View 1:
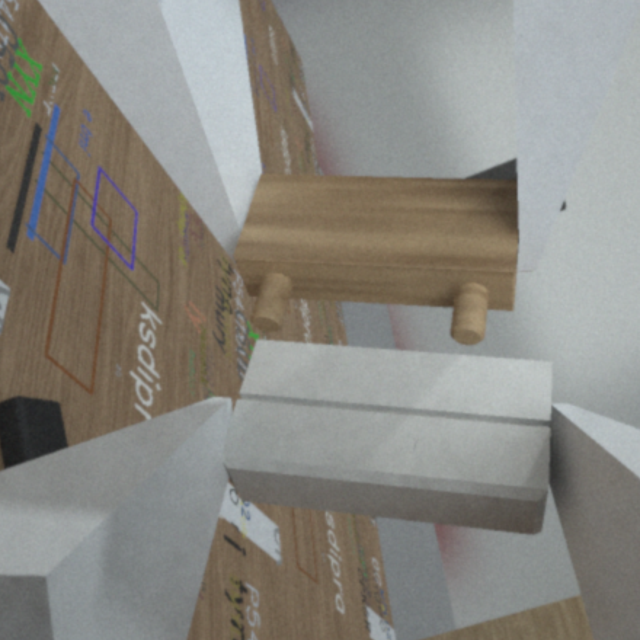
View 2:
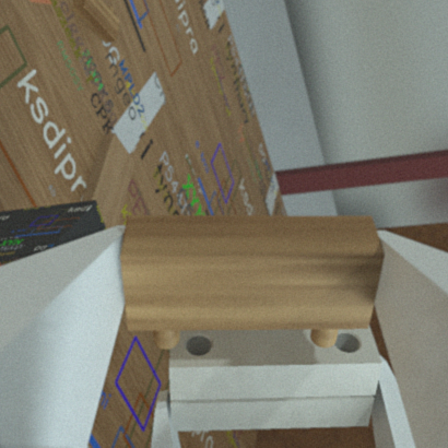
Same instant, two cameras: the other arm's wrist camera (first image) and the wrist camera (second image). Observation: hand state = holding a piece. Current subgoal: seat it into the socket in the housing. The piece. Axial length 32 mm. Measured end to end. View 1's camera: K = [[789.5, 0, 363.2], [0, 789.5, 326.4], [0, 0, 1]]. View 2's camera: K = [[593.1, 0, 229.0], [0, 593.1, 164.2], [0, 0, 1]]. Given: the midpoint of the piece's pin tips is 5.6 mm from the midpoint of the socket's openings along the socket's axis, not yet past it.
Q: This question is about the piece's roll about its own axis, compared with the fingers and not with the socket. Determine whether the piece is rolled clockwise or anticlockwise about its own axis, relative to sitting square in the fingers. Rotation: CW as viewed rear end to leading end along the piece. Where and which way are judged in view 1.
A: anticlockwise
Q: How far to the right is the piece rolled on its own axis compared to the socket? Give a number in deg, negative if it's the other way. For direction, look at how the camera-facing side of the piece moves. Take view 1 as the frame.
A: -1
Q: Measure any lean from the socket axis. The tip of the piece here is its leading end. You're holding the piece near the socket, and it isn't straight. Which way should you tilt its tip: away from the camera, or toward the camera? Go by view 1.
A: toward
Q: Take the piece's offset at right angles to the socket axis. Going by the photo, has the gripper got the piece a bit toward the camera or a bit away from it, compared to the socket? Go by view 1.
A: A bit toward the camera, 2.6 mm.
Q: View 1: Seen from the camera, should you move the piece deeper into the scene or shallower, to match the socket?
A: Deeper
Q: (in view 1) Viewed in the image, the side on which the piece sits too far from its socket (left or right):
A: Left
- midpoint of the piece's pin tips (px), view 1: (363, 330)
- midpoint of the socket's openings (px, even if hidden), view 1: (402, 374)
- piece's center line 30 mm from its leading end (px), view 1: (389, 204)
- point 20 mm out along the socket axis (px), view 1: (417, 288)
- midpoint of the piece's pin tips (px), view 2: (245, 339)
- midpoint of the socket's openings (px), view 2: (273, 342)
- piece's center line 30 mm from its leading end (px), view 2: (251, 241)
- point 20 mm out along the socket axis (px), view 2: (279, 278)
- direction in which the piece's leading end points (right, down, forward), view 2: [-0.03, 0.82, 0.57]
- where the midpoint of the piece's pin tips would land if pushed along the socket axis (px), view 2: (244, 357)
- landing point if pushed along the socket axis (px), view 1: (358, 356)
